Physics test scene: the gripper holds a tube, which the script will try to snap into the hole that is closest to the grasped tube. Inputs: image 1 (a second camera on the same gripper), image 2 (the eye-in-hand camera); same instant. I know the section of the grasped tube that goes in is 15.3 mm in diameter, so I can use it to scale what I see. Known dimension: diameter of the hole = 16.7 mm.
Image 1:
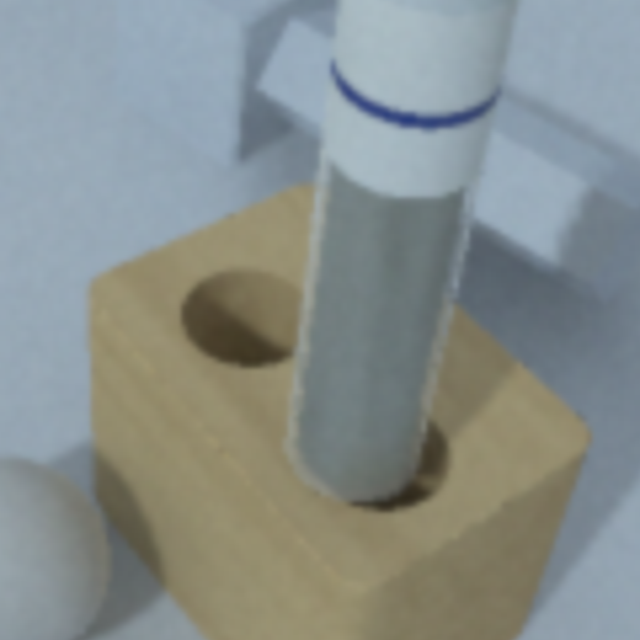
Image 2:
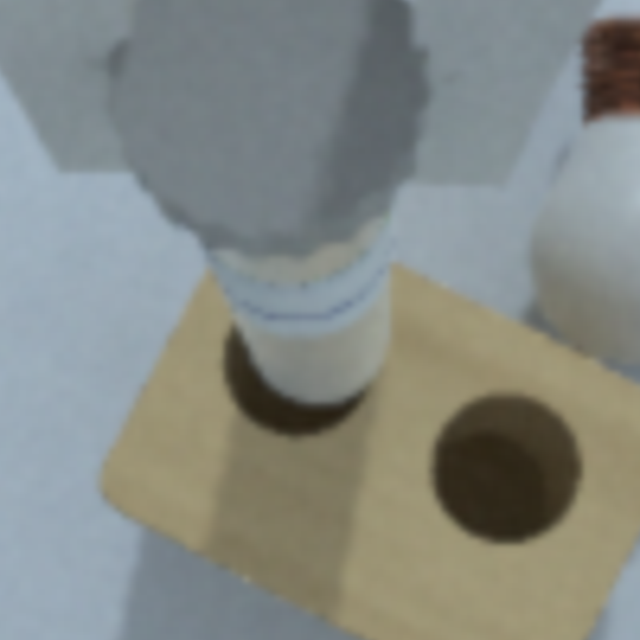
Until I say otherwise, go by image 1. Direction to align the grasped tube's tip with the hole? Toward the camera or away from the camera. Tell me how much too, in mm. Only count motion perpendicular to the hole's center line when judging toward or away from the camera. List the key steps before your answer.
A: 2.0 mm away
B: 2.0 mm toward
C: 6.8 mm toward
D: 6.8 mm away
Tip at (352,453), hole at (379,453)
Gap along the axis ≈ 1.5 mm
Pushed straight in, it lands at (350,461)
Its miss has a component of 13.3 px toward the camera
Scale that way ≈ 6.75 px/mm
Offset = 13.3 / 6.75 = 2.0 mm
Answer: A
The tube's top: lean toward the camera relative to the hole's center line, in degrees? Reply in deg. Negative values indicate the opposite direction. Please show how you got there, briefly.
Tip at (352,453)
50 mm back along its center line: (408,120)
If it were straight, that would be at (408,120)
The difference has a component of 0.0 px toward the camera
At about 6.88 px/mm, that's 0.0 / 6.88 = 0.0 mm
Its top leans asin(0.0 / 50) = 0° that way
Answer: 0
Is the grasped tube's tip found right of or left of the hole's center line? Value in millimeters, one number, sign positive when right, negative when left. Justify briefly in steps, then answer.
Tip at (352,453), hole at (379,453)
Gap along the axis ≈ 1.5 mm
Pushed straight in, it lands at (350,461)
Its miss has a component of 27.0 px left
Scale that way ≈ 8.66 px/mm
Offset = 27.0 / 8.66 = 3.1 mm
Answer: -3.1
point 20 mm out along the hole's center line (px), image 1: (401,339)
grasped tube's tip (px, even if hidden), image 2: (319,335)
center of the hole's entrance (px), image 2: (297,362)
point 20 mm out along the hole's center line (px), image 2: (288,333)
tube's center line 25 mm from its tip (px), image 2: (311,294)
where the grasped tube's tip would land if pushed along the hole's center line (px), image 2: (320,337)
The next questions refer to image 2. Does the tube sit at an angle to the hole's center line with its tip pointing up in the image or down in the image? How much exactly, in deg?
0°
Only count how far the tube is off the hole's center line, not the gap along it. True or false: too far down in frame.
False
